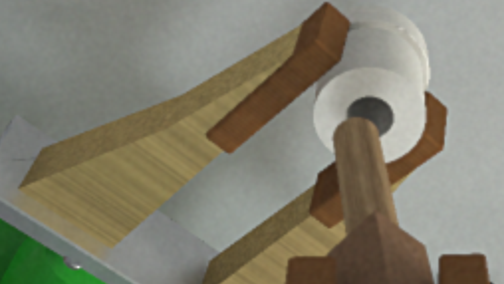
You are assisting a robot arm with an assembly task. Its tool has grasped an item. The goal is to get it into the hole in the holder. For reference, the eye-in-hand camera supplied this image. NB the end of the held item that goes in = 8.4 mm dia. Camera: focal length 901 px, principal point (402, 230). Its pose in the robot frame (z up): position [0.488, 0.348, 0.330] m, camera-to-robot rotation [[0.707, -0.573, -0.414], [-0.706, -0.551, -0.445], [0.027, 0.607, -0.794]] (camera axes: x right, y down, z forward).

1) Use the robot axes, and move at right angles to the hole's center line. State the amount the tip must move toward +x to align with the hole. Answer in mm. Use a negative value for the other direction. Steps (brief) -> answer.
Move to the right ≈ 2.5 mm, along [0.67, -0.74, 0.00]
Move further from the camera ≈ -0.1 mm, along [-0.74, -0.67, 0.00]
x: 2.5 × 0.67 + -0.1 × -0.74 = 1.7 mm
Answer: 1.7
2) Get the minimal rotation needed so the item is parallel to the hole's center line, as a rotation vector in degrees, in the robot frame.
[-5, -5, 0]
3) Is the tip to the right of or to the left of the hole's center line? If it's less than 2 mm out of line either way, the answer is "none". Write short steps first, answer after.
Tip at (355, 136), hole at (369, 117)
Gap along the axis ≈ 6.5 mm
Pushed straight in, it lands at (356, 117)
Its miss has a component of 13.4 px to the left
Scale that way ≈ 5.36 px/mm
Offset = 13.4 / 5.36 = 2.5 mm
Answer: left
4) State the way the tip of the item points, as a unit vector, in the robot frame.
[-0.08, 0.08, -0.99]
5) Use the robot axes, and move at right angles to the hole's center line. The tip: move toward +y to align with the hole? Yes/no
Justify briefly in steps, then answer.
Move to the right ≈ 2.5 mm, along [0.67, -0.74, 0.00]
Move further from the camera ≈ -0.1 mm, along [-0.74, -0.67, 0.00]
y: 2.5 × -0.74 + -0.1 × -0.67 = -1.8 mm
Answer: no
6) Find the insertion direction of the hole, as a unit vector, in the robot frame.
[0.00, 0.00, -1.00]
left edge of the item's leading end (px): (334, 137)
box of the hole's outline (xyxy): [345, 96, 393, 138]
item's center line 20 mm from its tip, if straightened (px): (353, 200)
